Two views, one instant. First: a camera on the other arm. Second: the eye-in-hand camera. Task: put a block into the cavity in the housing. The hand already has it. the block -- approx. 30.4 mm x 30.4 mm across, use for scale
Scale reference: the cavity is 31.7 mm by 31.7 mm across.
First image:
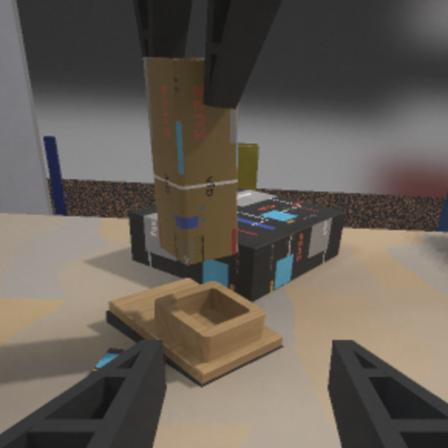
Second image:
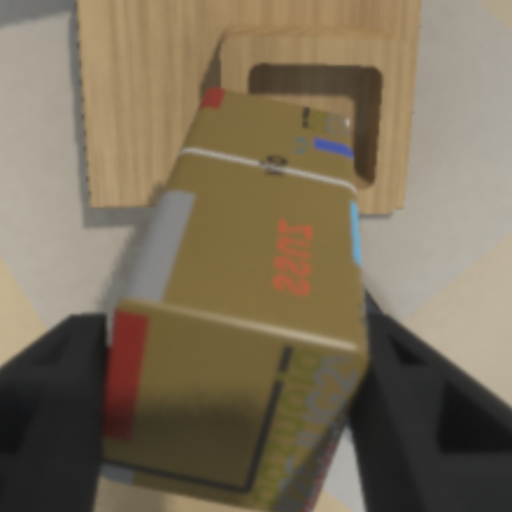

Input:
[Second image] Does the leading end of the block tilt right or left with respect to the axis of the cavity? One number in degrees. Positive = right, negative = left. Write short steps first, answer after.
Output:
Leading end at x=264, y=166
50 mm back along its center line: x=243, y=288
If it were straight, that would be at x=276, y=277
The difference has a component of 34.5 px left
At about 6.4 px/mm, that's 34.5 / 6.4 = 5.4 mm
Its rear end leans asin(5.4 / 50) = 6° that way, so its leading end points right
=> +6
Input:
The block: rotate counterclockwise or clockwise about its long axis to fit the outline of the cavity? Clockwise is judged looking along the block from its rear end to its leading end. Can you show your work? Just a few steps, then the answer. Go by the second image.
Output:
Across its leading end, its midline runs from x=195, y=152 to x=332, y=182
Matched to the cavity, that would run from x=194, y=164 to x=334, y=170
So it's rolled about 11° clockwise
=> counterclockwise
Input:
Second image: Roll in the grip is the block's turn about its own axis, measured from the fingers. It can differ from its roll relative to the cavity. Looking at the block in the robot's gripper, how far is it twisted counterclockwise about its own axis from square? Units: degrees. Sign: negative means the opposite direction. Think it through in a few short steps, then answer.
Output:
Across its leading end, its midline runs from x=195, y=152 to x=332, y=182
Square in the fingers, that would run from x=194, y=164 to x=334, y=170
So it's rolled about 11° clockwise
=> -11
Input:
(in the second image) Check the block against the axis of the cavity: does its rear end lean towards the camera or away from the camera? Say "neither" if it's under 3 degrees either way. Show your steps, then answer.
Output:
Leading end at x=264, y=166
50 mm back along its center line: x=243, y=288
If it were straight, that would be at x=276, y=277
The difference has a component of 5.7 px away from the camera
At about 5.66 px/mm, that's 5.7 / 5.66 = 1.0 mm
Its rear end leans asin(1.0 / 50) = 1° that way, so its leading end points towards the camera
=> neither
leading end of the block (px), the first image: x=198, y=250
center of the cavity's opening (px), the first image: x=211, y=306
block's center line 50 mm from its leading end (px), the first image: x=193, y=144
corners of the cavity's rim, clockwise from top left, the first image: x=169, y=301, x=213, y=287, x=252, y=310, x=208, y=328
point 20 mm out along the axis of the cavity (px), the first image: x=214, y=272
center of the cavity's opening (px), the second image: x=314, y=128
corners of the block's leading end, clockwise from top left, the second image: x=207, y=87, x=349, y=118, x=316, y=241, x=184, y=213
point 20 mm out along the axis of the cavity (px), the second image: x=322, y=155
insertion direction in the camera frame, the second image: [0.00, -0.56, 0.83]
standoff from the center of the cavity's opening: 27.0 mm
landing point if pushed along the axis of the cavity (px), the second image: x=259, y=128
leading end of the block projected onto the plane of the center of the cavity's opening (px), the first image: x=195, y=296
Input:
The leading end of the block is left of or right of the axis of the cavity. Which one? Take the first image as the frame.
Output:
left
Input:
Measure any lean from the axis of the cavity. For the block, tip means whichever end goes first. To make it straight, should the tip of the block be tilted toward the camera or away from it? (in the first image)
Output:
The tip should be tilted 3° away from the camera.
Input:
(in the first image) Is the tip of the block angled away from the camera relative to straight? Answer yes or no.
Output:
no
